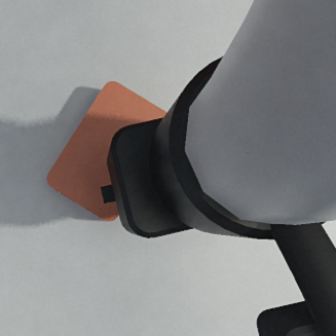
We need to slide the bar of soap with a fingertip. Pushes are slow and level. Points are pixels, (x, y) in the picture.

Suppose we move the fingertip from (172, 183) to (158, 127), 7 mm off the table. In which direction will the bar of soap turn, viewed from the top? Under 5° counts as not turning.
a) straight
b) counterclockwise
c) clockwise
b
